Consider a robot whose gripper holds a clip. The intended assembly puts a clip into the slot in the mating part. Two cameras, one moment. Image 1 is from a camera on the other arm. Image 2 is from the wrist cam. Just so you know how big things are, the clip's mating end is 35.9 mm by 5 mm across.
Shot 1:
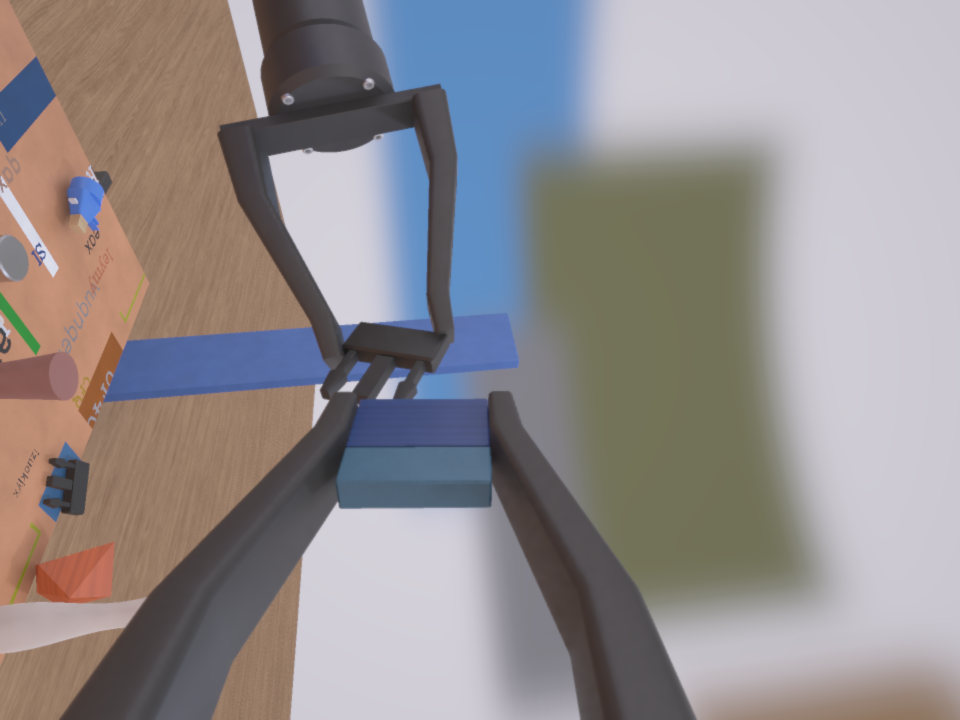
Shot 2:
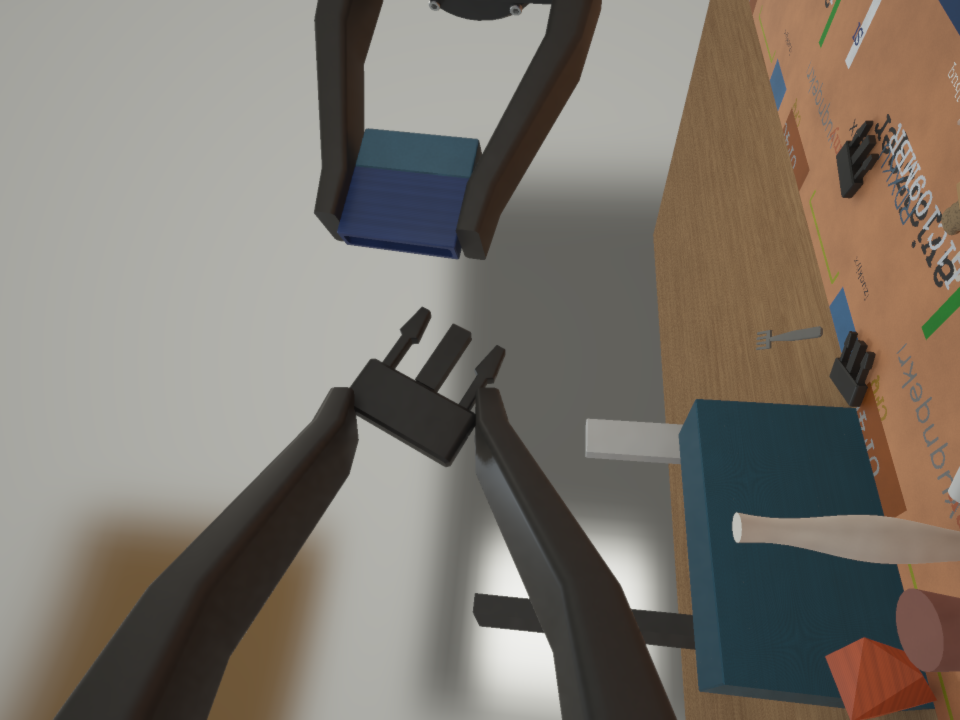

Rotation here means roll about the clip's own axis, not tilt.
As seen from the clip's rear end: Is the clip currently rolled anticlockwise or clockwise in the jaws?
Anticlockwise
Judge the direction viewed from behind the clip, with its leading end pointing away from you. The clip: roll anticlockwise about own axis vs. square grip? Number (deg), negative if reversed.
4
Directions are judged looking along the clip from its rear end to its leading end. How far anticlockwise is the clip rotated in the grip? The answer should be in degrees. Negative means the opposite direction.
4
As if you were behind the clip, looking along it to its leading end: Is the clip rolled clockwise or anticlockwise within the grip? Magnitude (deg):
Anticlockwise, 4 deg
